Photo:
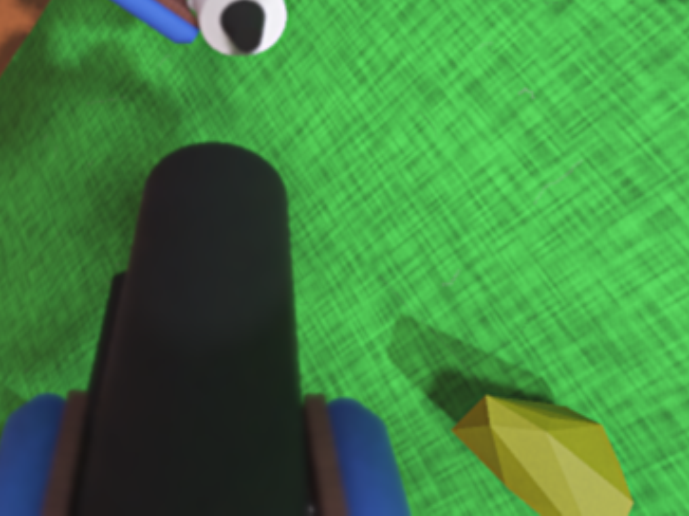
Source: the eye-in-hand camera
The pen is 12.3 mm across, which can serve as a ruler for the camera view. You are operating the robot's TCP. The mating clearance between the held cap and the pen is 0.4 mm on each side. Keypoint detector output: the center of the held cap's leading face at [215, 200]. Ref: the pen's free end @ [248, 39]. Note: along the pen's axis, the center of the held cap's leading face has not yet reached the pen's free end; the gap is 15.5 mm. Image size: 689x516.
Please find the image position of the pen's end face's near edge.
[246, 27]

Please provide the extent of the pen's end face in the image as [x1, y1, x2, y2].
[233, 26, 263, 52]

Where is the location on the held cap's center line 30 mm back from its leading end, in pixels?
[198, 448]

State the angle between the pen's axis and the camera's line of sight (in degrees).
31.2°

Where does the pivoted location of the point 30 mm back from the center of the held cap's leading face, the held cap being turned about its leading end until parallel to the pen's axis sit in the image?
[249, 464]

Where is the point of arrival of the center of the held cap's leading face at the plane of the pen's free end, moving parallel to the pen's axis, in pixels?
[204, 118]

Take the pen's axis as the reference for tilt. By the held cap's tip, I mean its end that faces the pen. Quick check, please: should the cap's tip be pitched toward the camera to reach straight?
Yes

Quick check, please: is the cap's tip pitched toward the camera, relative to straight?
No

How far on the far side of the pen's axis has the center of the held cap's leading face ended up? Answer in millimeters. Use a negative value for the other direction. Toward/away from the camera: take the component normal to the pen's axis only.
+10.6

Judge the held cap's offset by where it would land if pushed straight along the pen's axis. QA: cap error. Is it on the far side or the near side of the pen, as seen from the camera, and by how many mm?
Far side, 10.6 mm

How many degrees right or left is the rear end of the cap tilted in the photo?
6.8° left.

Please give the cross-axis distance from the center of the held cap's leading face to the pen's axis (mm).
12.9 mm
